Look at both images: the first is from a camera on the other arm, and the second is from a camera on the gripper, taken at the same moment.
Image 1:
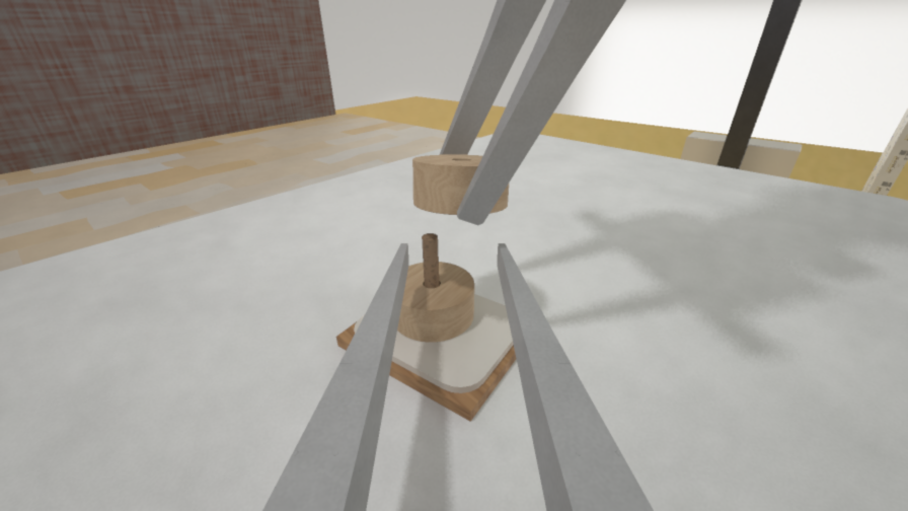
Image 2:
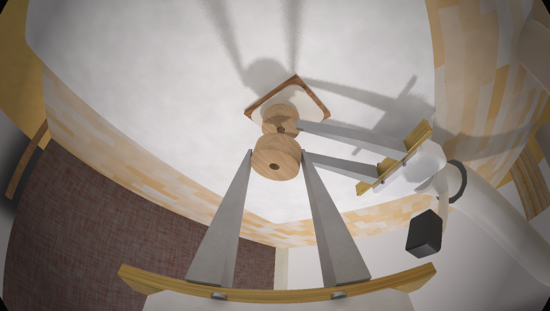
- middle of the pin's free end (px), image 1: [429, 236]
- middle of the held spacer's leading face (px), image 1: [460, 203]
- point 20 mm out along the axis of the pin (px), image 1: [427, 186]
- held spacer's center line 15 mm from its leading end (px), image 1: [461, 162]
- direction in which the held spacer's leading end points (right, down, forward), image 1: [-0.02, 0.94, 0.35]
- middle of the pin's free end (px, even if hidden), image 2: [280, 147]
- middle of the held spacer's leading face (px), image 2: [278, 149]
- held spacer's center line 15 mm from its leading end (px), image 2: [274, 165]
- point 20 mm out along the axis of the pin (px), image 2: [279, 168]
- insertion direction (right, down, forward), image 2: [0.05, -0.80, 0.59]
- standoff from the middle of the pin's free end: 12 mm
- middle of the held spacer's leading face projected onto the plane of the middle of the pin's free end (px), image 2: [279, 138]
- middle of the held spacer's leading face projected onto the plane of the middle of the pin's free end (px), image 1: [460, 232]
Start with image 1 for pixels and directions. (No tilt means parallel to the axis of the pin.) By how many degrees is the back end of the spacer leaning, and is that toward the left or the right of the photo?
2°, toward the right.
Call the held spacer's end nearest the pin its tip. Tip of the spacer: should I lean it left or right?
Right.
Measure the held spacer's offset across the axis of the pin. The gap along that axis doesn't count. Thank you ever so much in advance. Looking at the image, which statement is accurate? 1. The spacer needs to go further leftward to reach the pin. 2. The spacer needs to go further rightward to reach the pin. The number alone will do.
1
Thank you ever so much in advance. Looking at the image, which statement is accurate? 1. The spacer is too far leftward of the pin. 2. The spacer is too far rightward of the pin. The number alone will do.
2
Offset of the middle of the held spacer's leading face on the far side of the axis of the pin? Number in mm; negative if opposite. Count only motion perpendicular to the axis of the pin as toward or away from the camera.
3
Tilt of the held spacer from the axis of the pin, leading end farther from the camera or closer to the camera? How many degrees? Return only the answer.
closer, 10 deg
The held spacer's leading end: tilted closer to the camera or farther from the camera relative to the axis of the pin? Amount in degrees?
closer, 10 deg
